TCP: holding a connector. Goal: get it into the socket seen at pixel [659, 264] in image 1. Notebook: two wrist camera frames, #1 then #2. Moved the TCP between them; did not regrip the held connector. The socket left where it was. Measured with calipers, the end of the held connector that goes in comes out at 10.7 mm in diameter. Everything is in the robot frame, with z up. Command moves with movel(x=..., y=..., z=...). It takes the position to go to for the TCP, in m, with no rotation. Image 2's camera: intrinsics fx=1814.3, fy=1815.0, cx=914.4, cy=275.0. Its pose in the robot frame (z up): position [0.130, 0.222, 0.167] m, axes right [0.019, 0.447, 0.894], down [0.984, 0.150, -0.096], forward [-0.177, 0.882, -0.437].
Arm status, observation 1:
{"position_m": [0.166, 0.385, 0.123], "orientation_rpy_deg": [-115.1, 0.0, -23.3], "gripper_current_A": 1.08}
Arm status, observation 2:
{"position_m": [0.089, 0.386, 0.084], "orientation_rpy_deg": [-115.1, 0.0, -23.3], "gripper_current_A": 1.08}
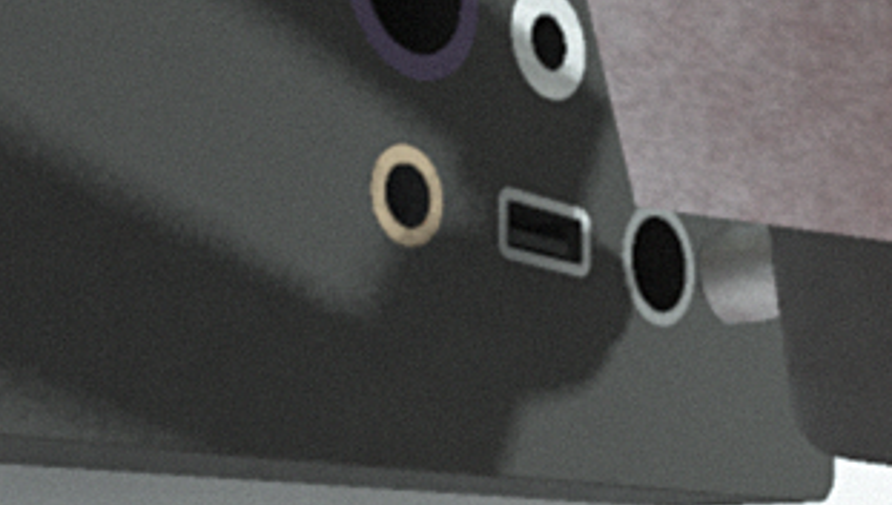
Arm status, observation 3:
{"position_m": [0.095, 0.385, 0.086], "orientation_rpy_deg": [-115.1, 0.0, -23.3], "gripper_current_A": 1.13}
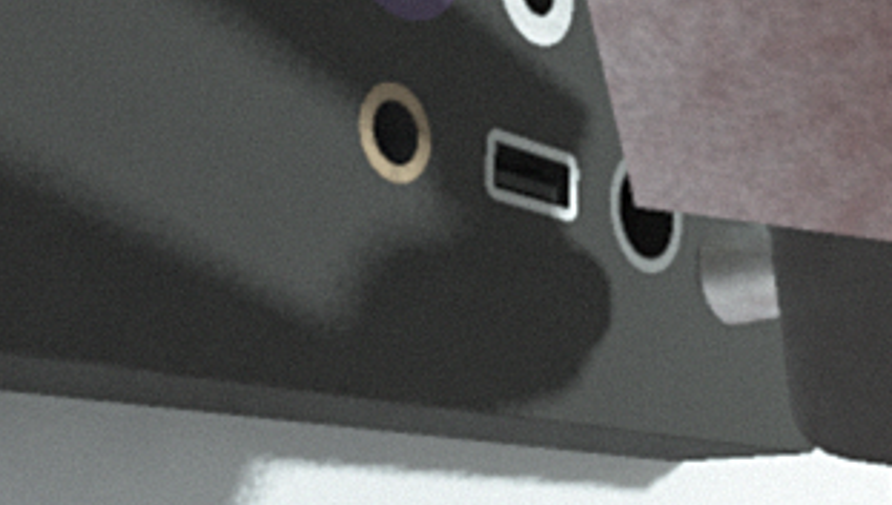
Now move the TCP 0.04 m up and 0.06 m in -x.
movel(x=0.035, y=0.385, z=0.126)
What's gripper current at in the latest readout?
1.13 A
